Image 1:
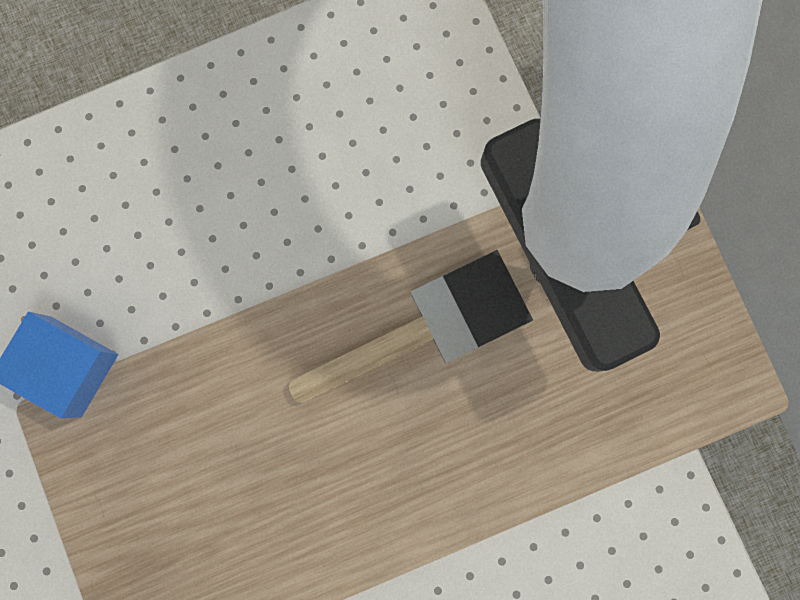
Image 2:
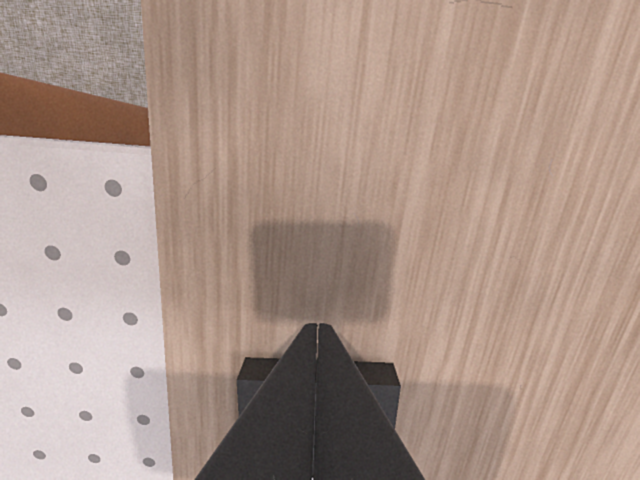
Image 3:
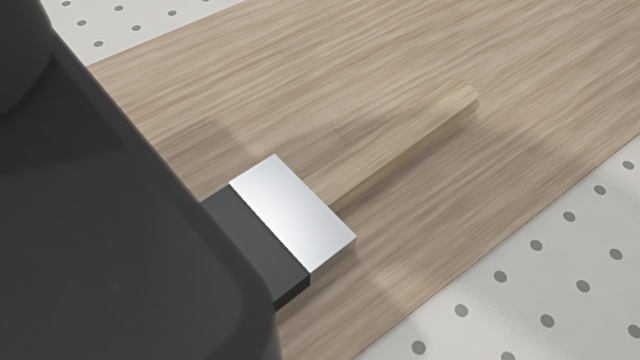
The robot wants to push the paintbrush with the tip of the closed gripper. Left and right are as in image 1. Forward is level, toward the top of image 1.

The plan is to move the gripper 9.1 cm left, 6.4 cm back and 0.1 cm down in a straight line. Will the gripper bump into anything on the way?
Yes
